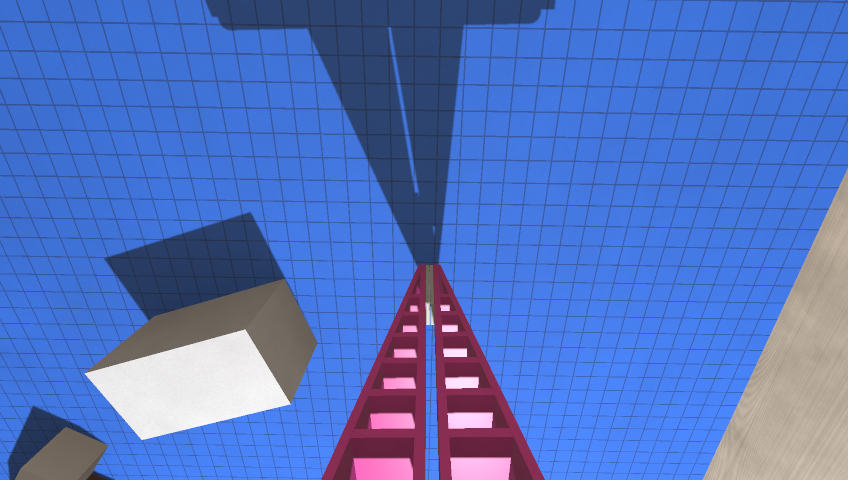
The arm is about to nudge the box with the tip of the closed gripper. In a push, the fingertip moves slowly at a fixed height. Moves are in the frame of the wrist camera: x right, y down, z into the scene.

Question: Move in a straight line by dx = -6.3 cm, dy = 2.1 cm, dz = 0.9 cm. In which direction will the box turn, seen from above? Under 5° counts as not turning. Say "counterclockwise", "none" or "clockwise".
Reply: none
